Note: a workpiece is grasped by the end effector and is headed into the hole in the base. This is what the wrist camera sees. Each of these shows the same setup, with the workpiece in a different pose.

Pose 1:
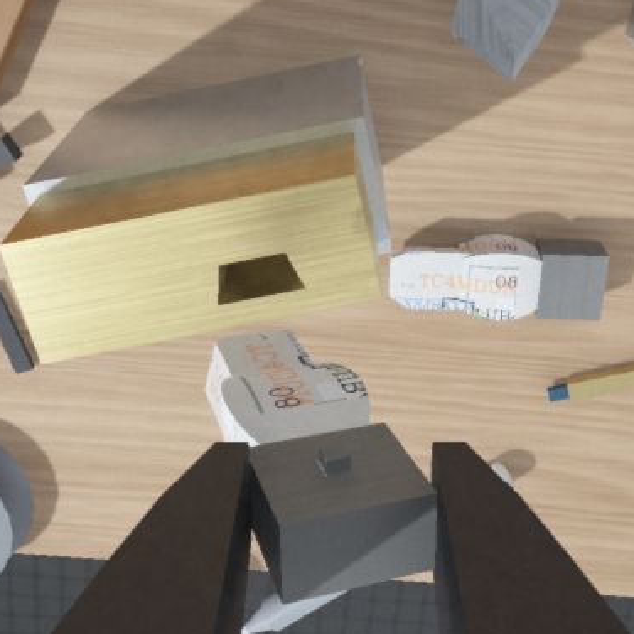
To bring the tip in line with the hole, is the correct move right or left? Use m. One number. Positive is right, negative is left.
-0.001

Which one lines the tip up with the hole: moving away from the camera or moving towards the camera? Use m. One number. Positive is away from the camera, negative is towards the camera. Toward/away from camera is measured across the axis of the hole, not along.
-0.002

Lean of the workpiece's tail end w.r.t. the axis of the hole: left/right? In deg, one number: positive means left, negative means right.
-17

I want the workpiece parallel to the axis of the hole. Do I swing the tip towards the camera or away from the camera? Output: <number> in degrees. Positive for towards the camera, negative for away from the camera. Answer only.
9
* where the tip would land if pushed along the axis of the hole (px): [258, 287]

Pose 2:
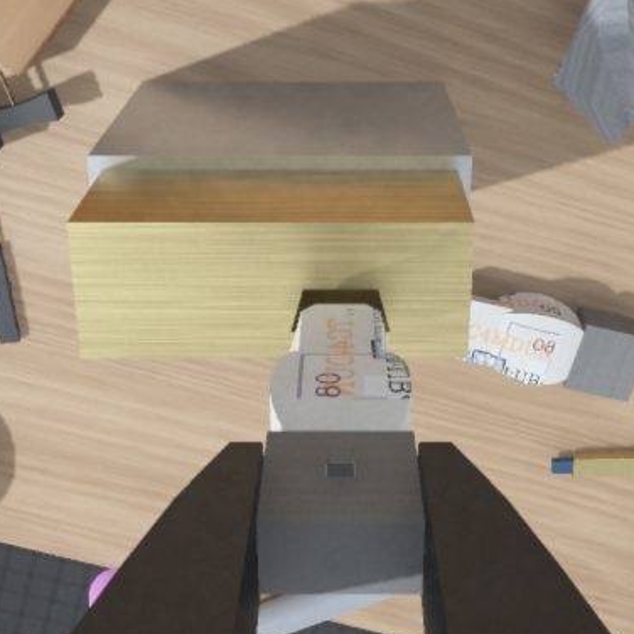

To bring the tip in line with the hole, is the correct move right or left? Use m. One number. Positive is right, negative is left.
0.000

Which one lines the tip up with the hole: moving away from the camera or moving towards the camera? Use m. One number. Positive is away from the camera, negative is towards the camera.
0.000

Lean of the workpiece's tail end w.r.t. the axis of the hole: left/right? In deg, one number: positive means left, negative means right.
0

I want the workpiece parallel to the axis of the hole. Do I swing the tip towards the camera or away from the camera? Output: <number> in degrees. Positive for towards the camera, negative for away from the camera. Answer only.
0
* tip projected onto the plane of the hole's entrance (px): [340, 310]

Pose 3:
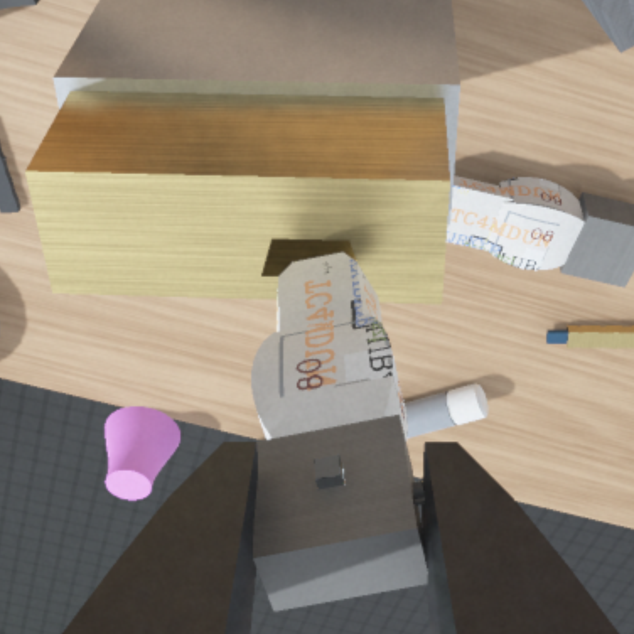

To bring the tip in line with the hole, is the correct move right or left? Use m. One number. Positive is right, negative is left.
-0.002

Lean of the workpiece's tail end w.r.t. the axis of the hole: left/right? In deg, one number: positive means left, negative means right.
-6

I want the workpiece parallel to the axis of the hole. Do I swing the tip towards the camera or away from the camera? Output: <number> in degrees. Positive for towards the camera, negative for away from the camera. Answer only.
3
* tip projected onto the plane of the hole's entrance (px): [322, 259]

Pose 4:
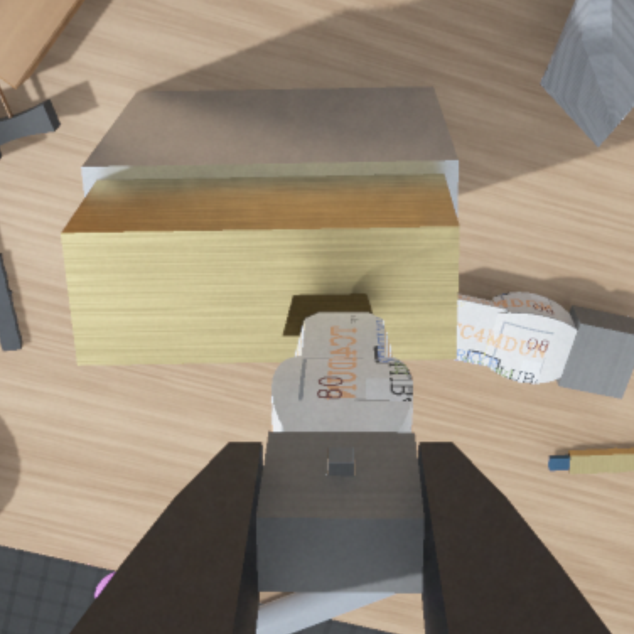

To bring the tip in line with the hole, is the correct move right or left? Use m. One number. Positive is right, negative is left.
-0.003

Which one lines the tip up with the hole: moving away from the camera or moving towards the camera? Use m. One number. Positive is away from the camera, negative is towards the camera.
0.001

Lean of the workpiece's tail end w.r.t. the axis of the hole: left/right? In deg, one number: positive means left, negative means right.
1

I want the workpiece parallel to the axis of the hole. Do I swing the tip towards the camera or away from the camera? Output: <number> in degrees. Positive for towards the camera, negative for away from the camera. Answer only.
2
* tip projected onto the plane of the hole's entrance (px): [344, 311]

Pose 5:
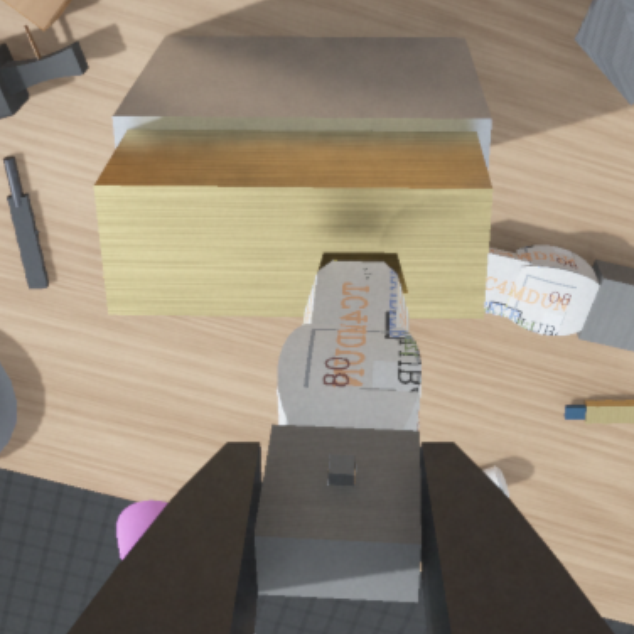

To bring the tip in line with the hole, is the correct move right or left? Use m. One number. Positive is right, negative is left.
0.000

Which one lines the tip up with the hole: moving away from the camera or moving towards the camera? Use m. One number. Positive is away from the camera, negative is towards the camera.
0.006

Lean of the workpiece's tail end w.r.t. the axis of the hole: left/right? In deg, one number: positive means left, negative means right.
2

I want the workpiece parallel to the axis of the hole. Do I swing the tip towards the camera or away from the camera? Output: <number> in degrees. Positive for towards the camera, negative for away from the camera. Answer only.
-6
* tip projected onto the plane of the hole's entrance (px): [358, 248]

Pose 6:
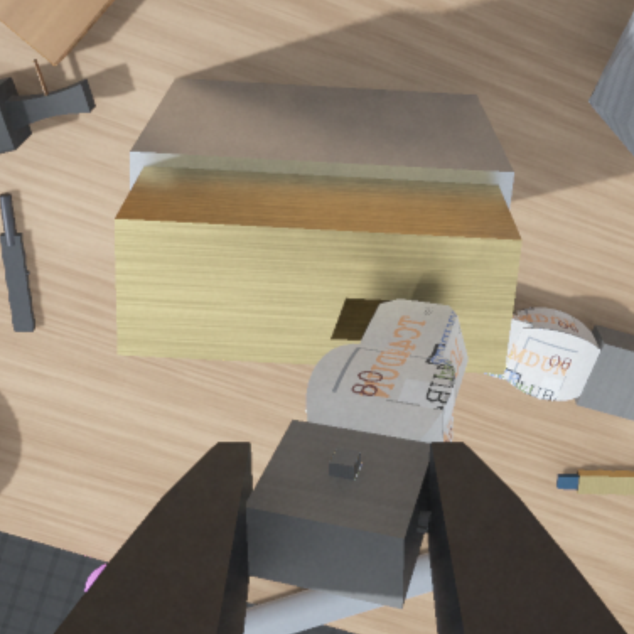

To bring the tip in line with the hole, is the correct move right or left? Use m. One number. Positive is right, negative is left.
-0.008

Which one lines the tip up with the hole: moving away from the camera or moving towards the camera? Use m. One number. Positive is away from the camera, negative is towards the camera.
0.003

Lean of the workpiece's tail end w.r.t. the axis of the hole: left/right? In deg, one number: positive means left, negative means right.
16
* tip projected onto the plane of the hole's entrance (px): [421, 304]

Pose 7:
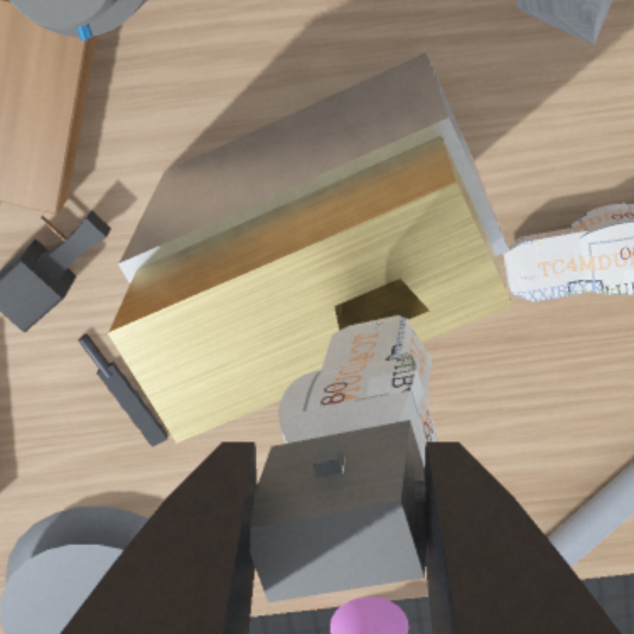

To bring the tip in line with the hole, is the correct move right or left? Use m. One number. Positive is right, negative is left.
0.000

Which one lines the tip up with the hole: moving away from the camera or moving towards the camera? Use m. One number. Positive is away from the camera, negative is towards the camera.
0.000

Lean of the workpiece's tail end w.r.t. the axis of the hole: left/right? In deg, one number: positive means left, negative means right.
7

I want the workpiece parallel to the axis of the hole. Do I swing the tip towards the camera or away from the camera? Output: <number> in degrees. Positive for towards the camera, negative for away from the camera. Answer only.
4
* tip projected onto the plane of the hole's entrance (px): [376, 310]

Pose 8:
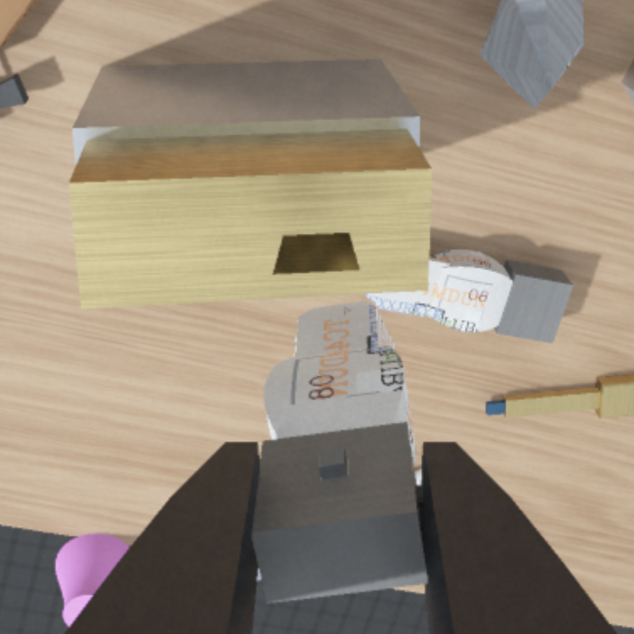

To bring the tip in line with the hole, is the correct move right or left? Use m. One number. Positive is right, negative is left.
-0.002

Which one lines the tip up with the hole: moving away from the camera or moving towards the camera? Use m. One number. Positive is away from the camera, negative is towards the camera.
-0.001

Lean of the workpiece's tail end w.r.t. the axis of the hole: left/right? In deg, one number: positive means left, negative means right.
7
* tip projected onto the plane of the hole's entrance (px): [324, 254]
